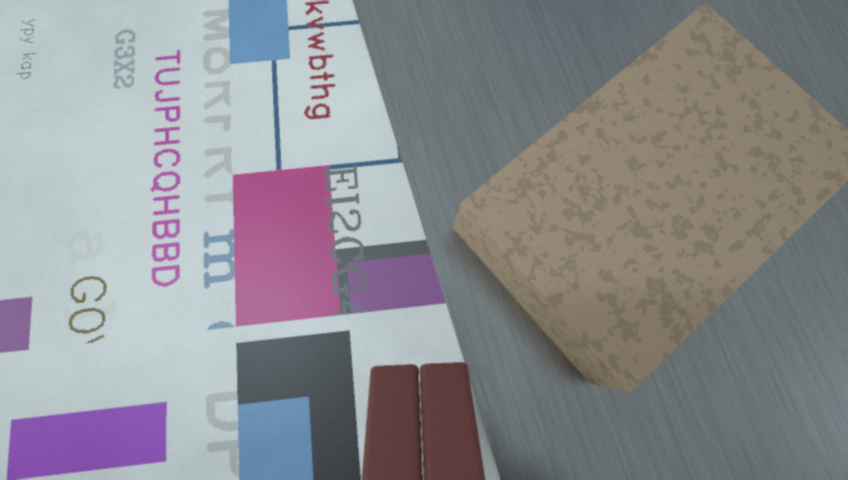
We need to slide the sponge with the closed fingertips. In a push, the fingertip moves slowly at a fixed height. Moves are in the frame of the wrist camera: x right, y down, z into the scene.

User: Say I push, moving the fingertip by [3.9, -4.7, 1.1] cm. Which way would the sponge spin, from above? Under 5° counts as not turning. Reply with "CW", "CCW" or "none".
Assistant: CW

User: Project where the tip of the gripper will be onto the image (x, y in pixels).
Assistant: [556, 218]

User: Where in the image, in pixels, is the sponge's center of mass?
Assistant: [647, 194]
